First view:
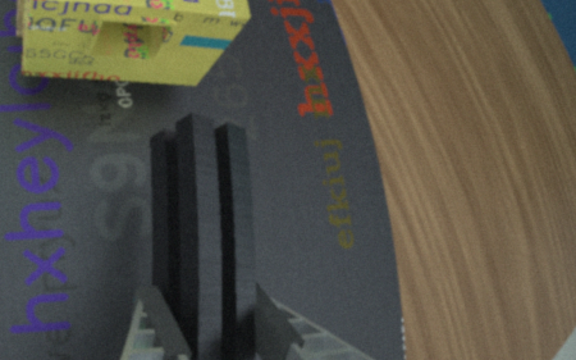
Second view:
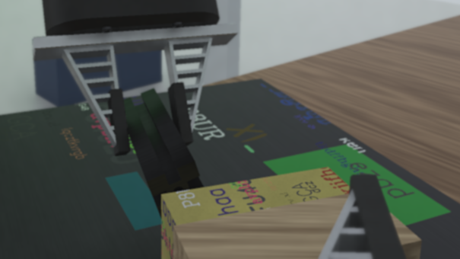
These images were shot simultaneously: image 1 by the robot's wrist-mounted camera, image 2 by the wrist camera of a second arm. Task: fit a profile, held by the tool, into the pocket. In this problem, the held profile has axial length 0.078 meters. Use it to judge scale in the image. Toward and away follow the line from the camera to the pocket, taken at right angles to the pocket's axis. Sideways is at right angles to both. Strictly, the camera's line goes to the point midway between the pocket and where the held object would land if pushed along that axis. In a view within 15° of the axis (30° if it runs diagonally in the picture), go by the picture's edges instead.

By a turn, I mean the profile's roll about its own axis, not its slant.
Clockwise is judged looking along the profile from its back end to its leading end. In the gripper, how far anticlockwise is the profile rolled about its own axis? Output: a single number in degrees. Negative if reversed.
-18
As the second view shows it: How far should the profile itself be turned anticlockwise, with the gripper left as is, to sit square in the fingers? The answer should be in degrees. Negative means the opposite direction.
-18
